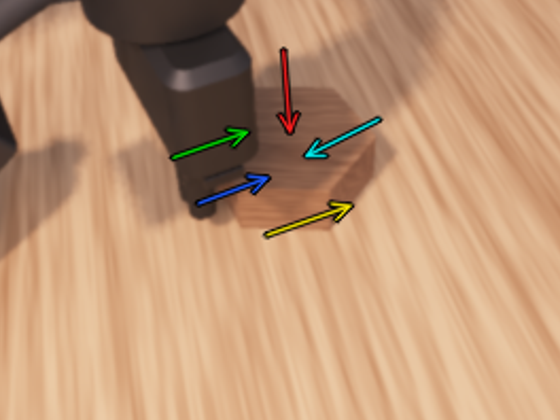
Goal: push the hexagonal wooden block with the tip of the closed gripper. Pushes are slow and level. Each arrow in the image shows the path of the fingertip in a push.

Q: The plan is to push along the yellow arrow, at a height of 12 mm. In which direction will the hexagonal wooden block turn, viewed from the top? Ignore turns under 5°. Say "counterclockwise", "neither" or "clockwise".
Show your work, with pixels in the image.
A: The push goes from (266, 235) to (349, 206).
In the image, it goes mostly right.
The center of mass is at (289, 155).
The push's line passes below the center of mass.
Pushing right, below the center of mass, turns it counterclockwise.
Answer: counterclockwise
